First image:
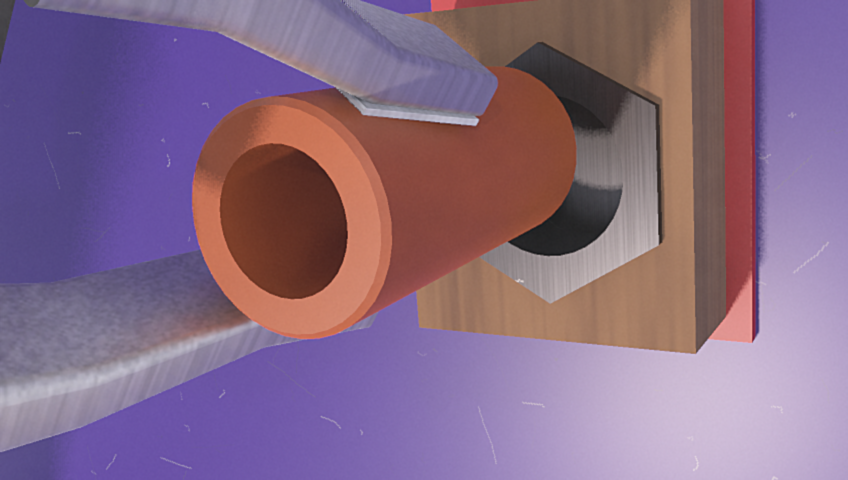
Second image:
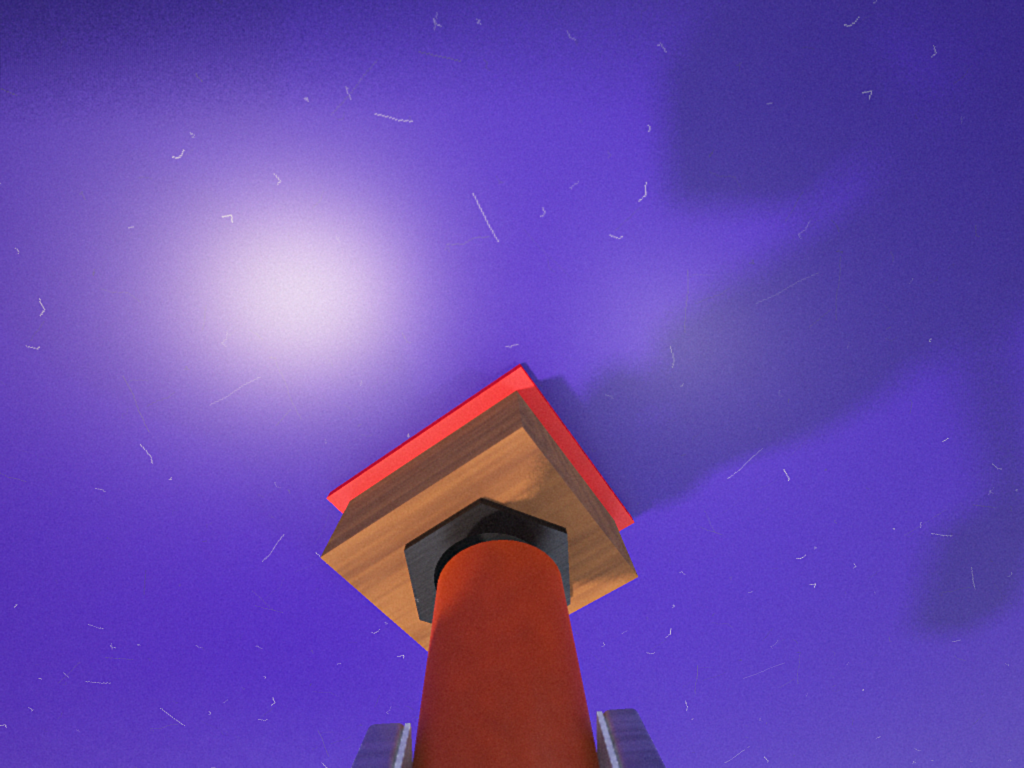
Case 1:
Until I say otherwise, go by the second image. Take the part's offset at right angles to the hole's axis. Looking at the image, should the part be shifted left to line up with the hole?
Yes
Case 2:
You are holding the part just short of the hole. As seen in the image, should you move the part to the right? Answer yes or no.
No
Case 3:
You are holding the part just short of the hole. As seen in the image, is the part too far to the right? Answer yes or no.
Yes
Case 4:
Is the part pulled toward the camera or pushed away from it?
pulled
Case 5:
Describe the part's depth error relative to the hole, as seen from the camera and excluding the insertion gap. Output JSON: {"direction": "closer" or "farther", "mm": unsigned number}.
{"direction": "closer", "mm": 8}
